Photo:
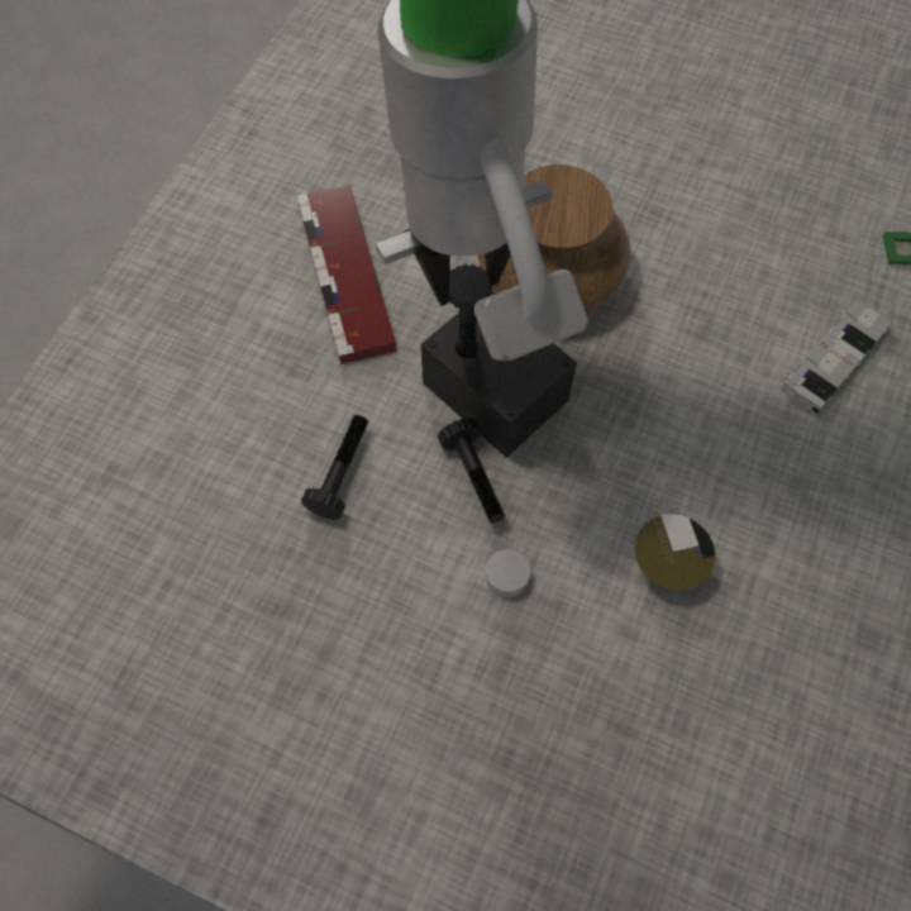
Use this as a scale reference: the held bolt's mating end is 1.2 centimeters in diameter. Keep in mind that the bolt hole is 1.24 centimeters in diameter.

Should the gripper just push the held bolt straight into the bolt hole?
Yes. It's lined up and straight, so push it straight in.
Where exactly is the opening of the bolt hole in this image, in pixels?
(467, 348)
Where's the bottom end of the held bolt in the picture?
(467, 346)
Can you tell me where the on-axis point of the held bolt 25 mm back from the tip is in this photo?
(467, 325)
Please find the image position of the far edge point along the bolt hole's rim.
(467, 340)
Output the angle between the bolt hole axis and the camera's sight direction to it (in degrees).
31
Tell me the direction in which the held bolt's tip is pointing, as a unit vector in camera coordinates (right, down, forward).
[0.00, 0.44, 0.90]
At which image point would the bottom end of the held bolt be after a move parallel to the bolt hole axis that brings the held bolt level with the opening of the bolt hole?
(467, 348)
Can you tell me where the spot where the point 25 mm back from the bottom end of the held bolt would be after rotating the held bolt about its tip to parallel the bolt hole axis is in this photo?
(467, 326)
